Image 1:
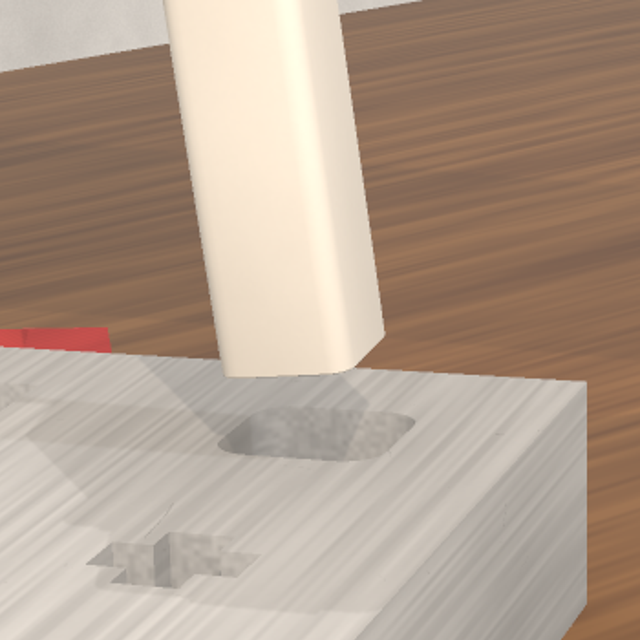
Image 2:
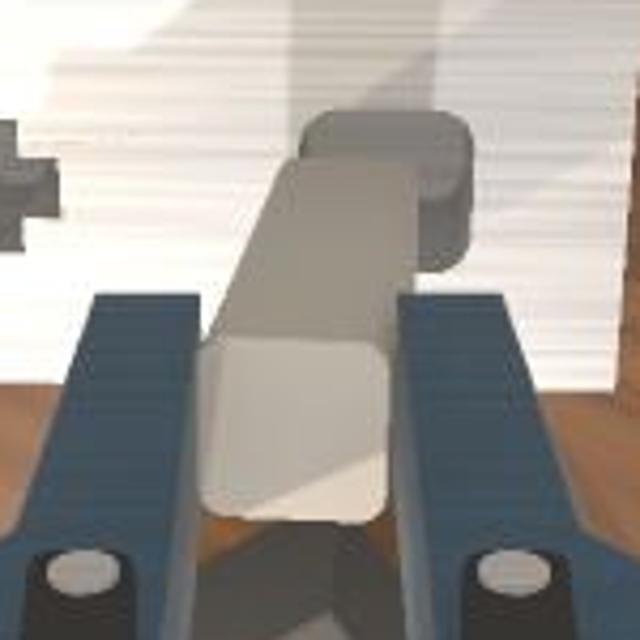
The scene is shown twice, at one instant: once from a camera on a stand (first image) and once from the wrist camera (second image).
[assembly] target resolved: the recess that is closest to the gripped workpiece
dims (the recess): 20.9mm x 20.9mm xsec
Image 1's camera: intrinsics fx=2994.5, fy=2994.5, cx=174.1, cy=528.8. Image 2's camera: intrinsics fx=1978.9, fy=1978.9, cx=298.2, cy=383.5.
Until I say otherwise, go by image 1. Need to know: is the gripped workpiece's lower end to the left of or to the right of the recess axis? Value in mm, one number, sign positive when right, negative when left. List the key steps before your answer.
Tip at (304, 355), recess at (317, 433)
Gap along the axis ≈ 10.9 mm
Pushed straight in, it lands at (307, 443)
Its miss has a component of 10.3 px left
Scale that way ≈ 8.35 px/mm
Offset = 10.3 / 8.35 = 1.2 mm
=> -1.2
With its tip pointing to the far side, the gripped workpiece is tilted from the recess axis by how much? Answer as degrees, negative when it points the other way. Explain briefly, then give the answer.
If it were straight, the gripped workpiece would be seen about 75° from end-on
It's seen about 74° from end-on
Its rear end leans 75 - 74 = 1° to the near side, so its tip points to the far side
=> 1
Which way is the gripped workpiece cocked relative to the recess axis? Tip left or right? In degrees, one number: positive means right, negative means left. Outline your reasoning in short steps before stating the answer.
Tip at (304, 355)
30 mm back along its center line: (266, 106)
If it were straight, that would be at (297, 103)
The difference has a component of 30.3 px left
At about 8.71 px/mm, that's 30.3 / 8.71 = 3.5 mm
Its rear end leans asin(3.5 / 30) = 7° that way, so its tip points right
=> 7
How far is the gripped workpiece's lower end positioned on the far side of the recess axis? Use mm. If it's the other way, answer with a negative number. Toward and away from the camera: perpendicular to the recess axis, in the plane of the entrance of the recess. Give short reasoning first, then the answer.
Image 1: tip at (304, 355), recess at (317, 433)
Image 2: tip at (347, 227), recess at (386, 192)
Let g be the gap along the axis, d the offset away from image 1's camera, and s the offset to the right in image 1
s ≈ -1.2 mm
In image 1 it looks 9.2 mm out along the axis: 0.96 g + 0.29 d = 9.2
In image 2 it looks -4.5 mm across the axis (right is positive): 0.95 d + 0.31 s = -4.5
Solving: g = 10.9 mm, d = -4.3 mm
=> -4.3
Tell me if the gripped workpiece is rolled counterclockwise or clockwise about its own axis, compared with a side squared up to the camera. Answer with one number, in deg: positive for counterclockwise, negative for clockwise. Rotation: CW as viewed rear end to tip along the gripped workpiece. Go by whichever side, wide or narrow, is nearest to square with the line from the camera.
-21
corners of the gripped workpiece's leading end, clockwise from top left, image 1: (216, 380), (263, 337), (390, 331), (348, 374)
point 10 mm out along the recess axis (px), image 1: (314, 352)
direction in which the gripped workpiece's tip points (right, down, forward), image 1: [0.16, 0.93, 0.32]
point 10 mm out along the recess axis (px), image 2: (386, 223)
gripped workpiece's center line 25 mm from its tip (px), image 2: (330, 291)
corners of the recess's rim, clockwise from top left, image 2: (299, 108), (476, 110), (470, 274), (299, 272)
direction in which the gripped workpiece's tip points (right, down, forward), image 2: [0.09, -0.34, 0.94]
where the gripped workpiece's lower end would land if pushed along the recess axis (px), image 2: (348, 194)
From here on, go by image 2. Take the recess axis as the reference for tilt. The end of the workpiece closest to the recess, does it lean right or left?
It leans right.
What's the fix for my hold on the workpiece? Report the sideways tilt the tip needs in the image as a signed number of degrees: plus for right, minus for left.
-3°
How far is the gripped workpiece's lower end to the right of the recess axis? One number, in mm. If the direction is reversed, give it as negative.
-4.5
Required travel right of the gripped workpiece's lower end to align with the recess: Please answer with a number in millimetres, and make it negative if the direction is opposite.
4.5
